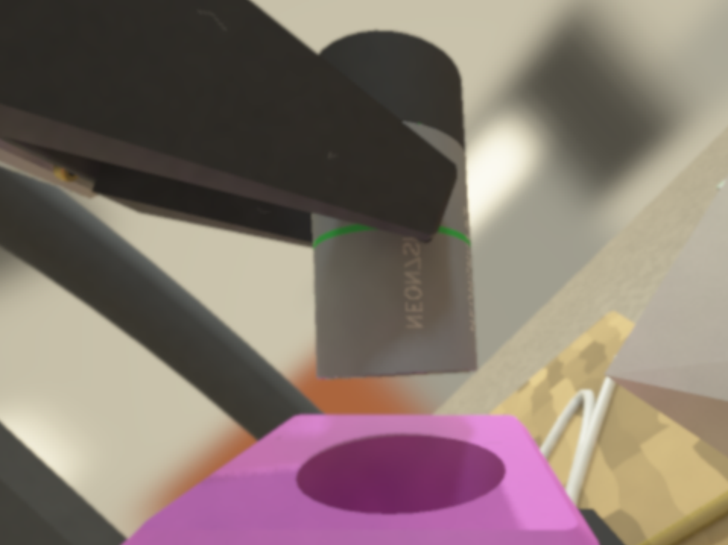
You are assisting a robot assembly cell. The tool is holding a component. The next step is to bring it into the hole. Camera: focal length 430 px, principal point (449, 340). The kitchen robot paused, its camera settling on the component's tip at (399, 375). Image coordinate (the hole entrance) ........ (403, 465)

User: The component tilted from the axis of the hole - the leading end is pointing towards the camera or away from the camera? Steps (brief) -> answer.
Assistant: Leading end at (399, 375)
50 mm back along its center line: (387, 87)
If it were straight, that would be at (396, 58)
The difference has a component of 25.9 px away from the camera
At about 3.27 px/mm, that's 25.9 / 3.27 = 7.9 mm
Its tail end leans asin(7.9 / 50) = 9° that way, so its leading end points towards the camera
So: towards
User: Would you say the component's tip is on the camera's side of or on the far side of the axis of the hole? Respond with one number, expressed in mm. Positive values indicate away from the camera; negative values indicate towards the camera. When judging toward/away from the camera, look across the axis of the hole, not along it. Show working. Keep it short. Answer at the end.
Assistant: Leading end at (399, 375), hole at (403, 465)
Gap along the axis ≈ 10.5 mm
Pushed straight in, it lands at (399, 438)
Its miss has a component of 27.2 px away from the camera
Scale that way ≈ 2.17 px/mm
Offset = 27.2 / 2.17 = 12.5 mm
So: 12.5
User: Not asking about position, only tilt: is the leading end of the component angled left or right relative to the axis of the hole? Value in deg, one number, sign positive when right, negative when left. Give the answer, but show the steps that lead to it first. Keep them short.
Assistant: Leading end at (399, 375)
50 mm back along its center line: (387, 87)
If it were straight, that would be at (396, 58)
The difference has a component of 9.6 px left
At about 6.14 px/mm, that's 9.6 / 6.14 = 1.6 mm
Its tail end leans asin(1.6 / 50) = 2° that way, so its leading end points right
So: 2
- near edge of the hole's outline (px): (404, 513)
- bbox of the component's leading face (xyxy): [316, 372, 477, 379]
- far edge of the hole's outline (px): (403, 435)
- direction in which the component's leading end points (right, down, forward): [0.05, 1.00, -0.08]
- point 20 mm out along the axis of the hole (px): (402, 320)
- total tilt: 9 degrees
